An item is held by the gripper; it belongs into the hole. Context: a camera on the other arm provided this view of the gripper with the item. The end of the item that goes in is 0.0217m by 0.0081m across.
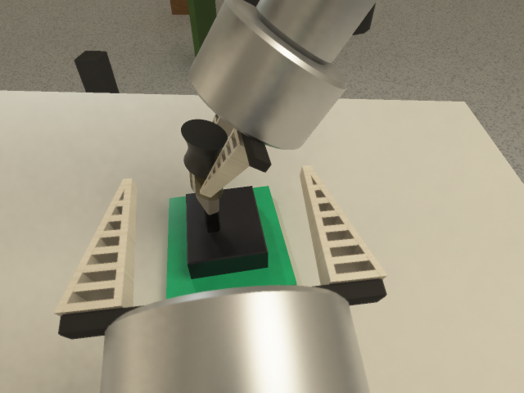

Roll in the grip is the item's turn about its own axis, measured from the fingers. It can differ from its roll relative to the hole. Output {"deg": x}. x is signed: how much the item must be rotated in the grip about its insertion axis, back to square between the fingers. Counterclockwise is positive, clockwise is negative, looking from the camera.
{"deg": -22}

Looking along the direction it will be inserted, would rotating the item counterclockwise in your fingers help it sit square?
No

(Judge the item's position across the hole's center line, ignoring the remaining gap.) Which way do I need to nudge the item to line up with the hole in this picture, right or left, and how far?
Right, 2 mm

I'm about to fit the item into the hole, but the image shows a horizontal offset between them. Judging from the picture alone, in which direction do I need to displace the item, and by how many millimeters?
Right, 2 mm.

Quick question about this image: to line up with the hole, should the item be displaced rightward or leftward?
It should be displaced rightward.

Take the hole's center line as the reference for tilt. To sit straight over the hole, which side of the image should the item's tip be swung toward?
Right

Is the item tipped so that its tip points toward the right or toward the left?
Its tip points toward the left.

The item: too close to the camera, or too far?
Too far

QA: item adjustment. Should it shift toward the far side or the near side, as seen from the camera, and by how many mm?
Near side, 2 mm

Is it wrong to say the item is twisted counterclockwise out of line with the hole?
No

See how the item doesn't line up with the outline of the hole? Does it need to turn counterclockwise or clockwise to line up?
clockwise
